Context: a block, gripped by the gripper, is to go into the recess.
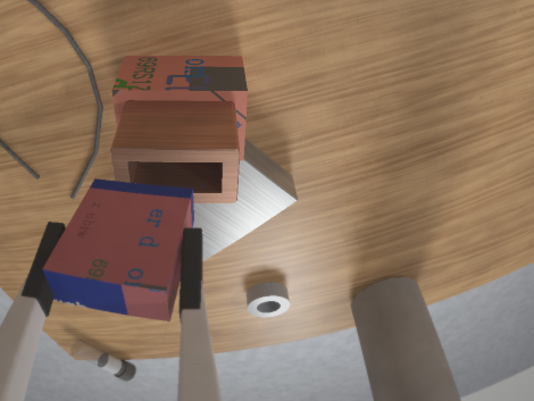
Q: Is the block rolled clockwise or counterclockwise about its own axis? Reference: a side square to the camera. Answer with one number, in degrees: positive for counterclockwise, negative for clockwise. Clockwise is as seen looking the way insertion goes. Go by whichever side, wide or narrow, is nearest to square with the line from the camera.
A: 21
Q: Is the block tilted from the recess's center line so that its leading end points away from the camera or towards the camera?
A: away
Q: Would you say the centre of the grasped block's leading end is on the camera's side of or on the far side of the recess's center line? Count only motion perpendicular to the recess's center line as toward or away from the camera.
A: camera's side
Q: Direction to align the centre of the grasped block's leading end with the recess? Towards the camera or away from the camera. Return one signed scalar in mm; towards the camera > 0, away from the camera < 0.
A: -5
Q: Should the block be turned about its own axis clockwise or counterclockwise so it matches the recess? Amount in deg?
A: 1° clockwise
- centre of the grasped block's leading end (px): (144, 199)
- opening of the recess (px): (175, 177)
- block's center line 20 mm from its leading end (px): (128, 239)
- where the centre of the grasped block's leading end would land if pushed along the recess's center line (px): (150, 165)
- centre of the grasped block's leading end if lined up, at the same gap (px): (172, 213)
